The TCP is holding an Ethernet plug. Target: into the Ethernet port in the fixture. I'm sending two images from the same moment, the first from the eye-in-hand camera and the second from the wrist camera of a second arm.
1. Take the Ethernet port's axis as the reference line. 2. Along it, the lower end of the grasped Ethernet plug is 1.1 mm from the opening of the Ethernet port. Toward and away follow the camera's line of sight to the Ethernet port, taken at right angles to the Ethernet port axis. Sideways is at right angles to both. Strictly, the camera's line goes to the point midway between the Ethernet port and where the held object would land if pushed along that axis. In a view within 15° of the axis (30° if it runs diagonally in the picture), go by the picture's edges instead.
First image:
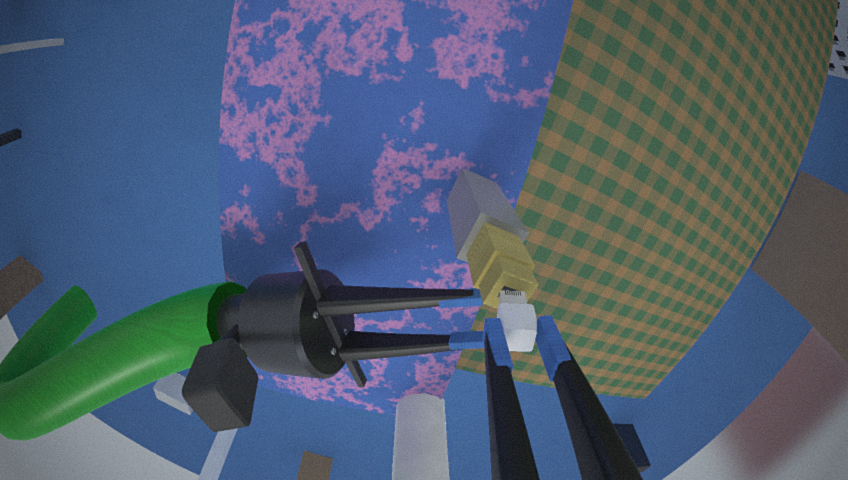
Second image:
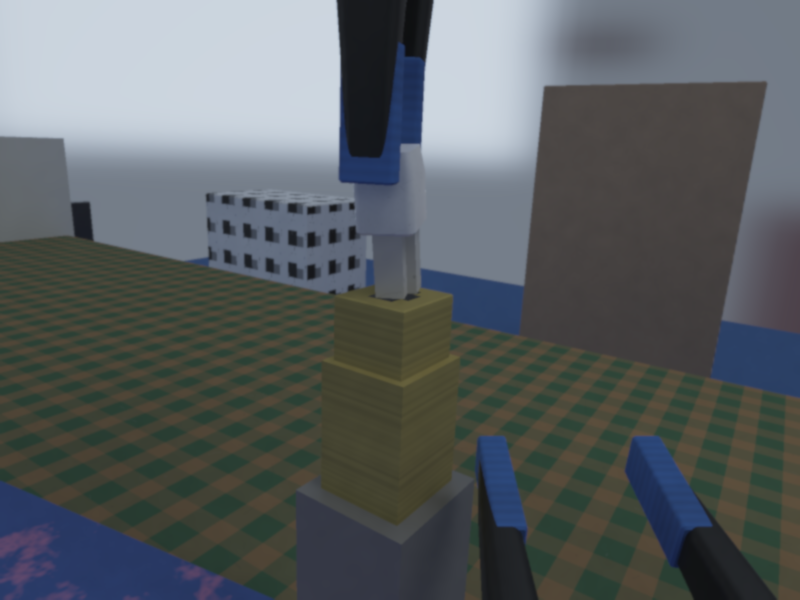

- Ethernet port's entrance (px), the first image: (511, 294)
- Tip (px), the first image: (511, 296)
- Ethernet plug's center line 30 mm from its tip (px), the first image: (517, 337)
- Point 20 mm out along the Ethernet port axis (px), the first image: (520, 322)
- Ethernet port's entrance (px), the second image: (395, 294)
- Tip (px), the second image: (395, 289)
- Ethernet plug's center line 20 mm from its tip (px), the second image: (391, 204)
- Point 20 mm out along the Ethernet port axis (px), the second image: (398, 207)
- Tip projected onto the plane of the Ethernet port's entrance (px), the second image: (395, 294)
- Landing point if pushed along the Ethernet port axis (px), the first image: (511, 295)

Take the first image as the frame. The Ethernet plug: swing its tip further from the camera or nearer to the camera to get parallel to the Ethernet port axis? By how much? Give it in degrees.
Nearer, 6°

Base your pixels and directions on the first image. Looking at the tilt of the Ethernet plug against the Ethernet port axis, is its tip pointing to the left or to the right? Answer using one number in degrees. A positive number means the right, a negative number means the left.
6

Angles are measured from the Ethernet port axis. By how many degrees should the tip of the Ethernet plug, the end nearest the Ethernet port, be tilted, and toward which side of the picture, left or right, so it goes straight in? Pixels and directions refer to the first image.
6° to the left

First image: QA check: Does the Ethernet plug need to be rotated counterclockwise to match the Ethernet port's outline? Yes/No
No

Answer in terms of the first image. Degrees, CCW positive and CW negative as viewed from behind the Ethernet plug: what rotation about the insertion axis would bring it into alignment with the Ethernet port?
-23°
